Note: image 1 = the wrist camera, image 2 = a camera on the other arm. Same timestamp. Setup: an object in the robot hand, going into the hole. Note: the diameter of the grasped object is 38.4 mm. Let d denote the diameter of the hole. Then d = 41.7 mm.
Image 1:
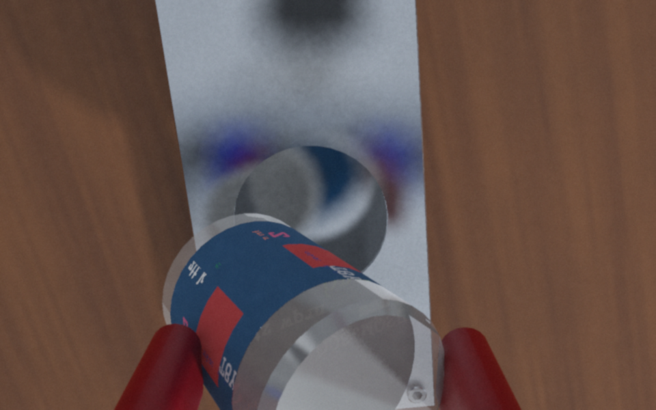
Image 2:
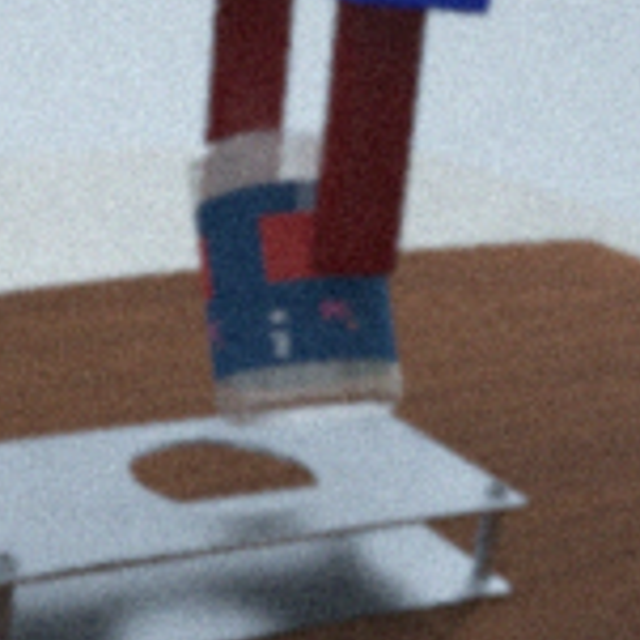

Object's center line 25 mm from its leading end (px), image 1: (282, 330)
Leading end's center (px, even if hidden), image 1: (238, 286)

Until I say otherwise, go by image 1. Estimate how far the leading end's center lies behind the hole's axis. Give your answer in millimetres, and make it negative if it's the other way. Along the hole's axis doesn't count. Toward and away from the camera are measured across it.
12.9

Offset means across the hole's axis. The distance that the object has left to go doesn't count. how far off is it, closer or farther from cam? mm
farther, 12.9 mm
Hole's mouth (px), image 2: (223, 473)
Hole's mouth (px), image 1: (310, 221)

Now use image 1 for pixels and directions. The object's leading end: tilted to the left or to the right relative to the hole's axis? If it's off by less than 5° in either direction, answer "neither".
Left

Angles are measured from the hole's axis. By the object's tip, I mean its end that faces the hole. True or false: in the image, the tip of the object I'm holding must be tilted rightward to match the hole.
True
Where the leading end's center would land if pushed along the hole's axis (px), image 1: (246, 257)
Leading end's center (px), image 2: (311, 415)
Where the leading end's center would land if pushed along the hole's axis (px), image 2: (300, 502)
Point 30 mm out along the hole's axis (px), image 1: (310, 263)

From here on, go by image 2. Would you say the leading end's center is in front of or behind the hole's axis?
In front

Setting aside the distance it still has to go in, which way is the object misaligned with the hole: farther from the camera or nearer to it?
Nearer

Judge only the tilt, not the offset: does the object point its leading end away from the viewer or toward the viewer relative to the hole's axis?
Toward
